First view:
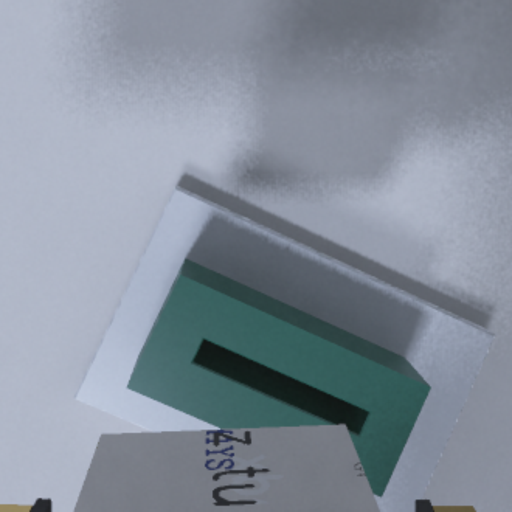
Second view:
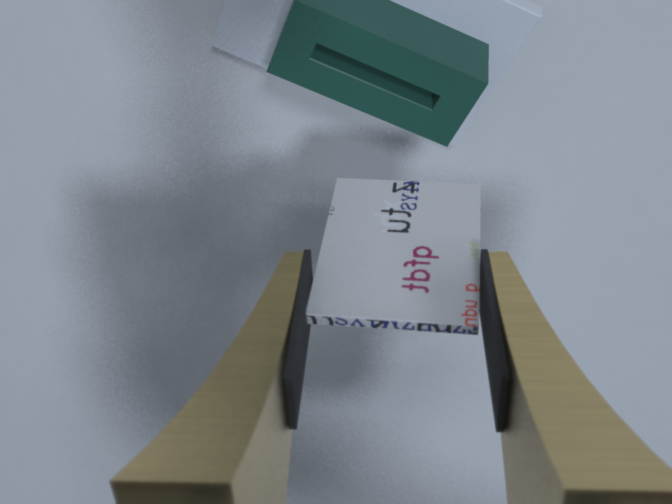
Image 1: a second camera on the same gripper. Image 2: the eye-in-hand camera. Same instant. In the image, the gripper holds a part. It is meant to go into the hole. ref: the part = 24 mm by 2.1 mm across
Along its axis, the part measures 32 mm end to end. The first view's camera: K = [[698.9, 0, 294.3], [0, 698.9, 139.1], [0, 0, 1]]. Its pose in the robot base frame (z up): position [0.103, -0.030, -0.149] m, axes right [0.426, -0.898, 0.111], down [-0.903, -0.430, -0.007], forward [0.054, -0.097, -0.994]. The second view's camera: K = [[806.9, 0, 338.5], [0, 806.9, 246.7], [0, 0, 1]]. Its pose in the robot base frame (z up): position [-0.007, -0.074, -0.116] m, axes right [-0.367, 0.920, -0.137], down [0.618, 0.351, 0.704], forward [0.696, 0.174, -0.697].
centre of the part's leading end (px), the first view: (225, 438)
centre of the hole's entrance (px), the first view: (282, 387)
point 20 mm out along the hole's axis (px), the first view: (299, 451)
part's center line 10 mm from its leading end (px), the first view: (226, 494)
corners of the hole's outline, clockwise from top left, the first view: (203, 339), (369, 412), (359, 435), (192, 362)
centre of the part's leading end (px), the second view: (408, 185)
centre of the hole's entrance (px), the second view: (375, 77)
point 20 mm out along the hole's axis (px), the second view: (363, 143)
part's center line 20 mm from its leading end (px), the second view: (398, 266)
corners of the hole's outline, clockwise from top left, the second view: (316, 43), (440, 96), (432, 110), (310, 58)
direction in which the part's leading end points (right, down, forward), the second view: [0.14, -0.66, 0.73]
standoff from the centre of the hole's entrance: 26 mm
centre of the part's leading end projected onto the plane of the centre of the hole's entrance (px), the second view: (418, 97)
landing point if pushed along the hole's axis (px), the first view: (223, 359)
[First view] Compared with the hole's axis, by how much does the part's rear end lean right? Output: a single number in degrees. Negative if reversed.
-0.6
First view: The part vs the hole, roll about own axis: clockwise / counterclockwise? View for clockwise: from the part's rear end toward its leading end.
counterclockwise
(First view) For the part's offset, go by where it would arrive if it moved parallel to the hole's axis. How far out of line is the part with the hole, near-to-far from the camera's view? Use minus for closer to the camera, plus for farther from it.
-5 mm
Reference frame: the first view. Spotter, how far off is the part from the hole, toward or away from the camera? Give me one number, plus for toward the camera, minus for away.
+5 mm
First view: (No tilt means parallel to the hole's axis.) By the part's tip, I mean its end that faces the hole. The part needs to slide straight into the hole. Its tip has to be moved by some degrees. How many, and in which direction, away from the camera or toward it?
3.1 degrees, away from the camera.
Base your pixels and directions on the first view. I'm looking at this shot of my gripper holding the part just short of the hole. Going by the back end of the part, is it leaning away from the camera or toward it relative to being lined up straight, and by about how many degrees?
Away from the camera, 3.1°
